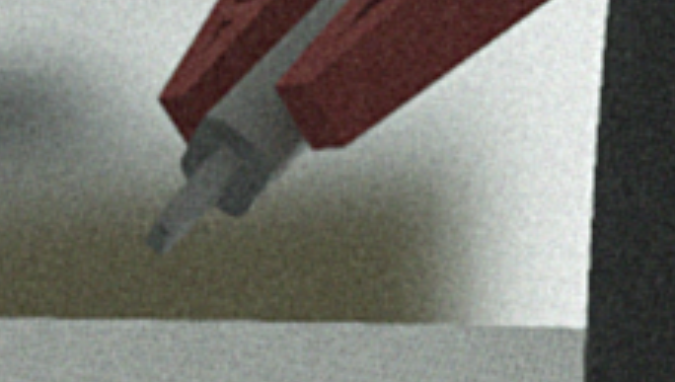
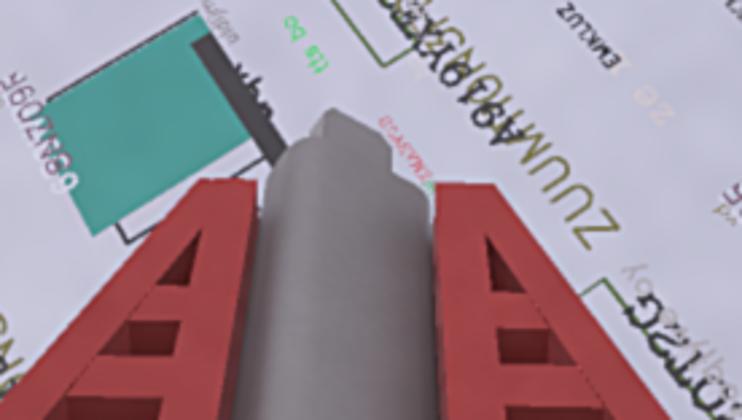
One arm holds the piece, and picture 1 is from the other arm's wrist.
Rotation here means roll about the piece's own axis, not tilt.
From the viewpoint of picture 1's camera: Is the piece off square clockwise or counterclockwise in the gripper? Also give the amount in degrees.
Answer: counterclockwise, 32 degrees
